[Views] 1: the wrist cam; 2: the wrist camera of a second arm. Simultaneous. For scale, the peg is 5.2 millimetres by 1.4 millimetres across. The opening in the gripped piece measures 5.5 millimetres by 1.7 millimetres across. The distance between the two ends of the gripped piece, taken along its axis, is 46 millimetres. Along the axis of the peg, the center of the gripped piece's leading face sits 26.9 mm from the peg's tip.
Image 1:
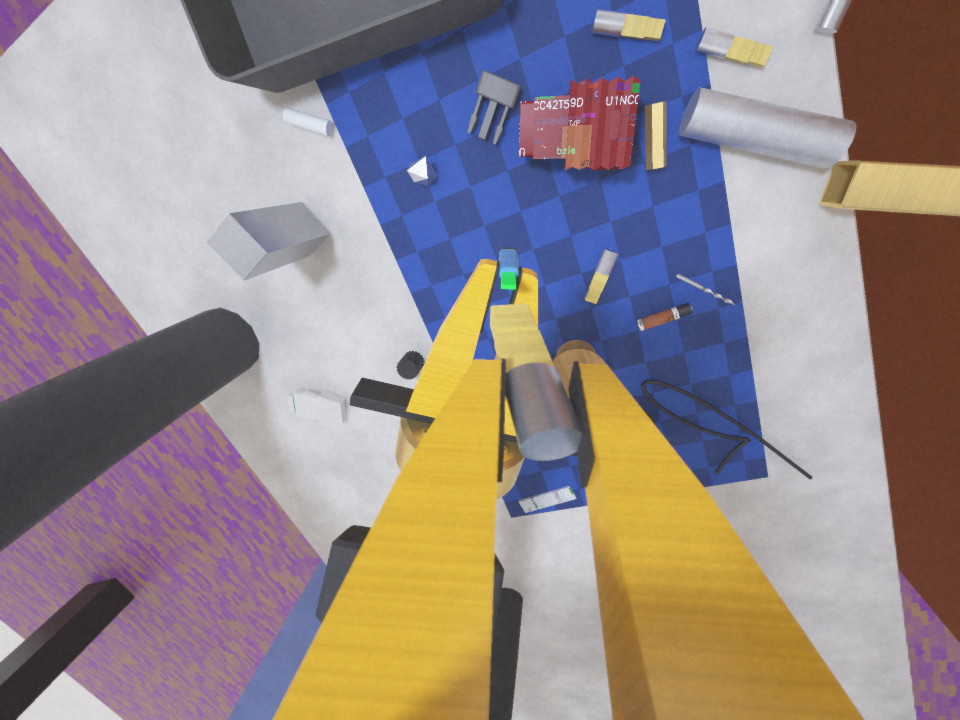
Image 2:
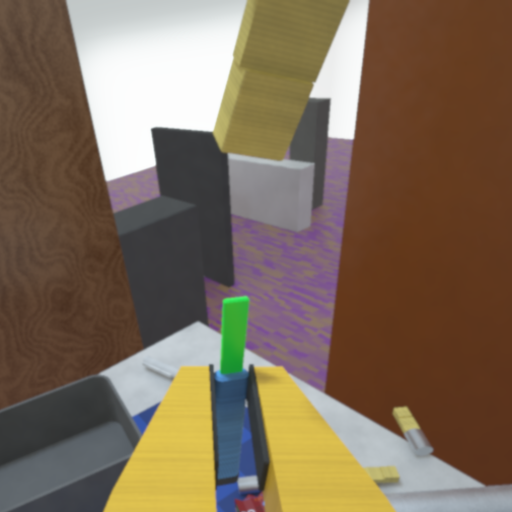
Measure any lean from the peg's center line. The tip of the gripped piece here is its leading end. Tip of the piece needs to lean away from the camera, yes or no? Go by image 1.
Yes

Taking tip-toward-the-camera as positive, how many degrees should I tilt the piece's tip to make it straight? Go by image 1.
-16 degrees

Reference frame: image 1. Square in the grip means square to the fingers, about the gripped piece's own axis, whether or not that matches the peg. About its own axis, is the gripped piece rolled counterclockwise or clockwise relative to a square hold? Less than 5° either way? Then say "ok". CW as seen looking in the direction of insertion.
ok

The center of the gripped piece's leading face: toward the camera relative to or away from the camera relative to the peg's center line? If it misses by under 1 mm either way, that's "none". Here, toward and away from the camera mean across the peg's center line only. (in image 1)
none

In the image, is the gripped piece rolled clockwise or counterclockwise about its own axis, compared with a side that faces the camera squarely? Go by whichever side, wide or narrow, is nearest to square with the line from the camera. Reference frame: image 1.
clockwise

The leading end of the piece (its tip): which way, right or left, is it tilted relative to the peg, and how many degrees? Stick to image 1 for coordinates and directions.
Left, 11°

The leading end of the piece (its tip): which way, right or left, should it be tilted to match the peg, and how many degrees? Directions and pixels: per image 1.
Right, 11°
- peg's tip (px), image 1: [508, 287]
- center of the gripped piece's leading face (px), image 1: [508, 314]
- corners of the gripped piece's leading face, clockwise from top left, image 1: [490, 305], [528, 302], [525, 323], [489, 325]
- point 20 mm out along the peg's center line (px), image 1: [508, 306]
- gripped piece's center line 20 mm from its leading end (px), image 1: [524, 360]
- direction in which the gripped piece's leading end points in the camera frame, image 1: [-0.14, -0.67, 0.73]
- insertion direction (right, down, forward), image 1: [0.07, -0.46, 0.89]
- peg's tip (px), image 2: [236, 298]
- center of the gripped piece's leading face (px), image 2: [247, 147]
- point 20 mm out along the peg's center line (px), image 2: [243, 193]
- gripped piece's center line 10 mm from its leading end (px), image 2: [271, 75]
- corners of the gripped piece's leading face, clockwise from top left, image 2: [211, 132], [270, 142], [283, 162], [220, 152]
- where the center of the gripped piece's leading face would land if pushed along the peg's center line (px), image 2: [236, 298]
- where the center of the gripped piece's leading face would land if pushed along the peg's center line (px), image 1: [508, 287]
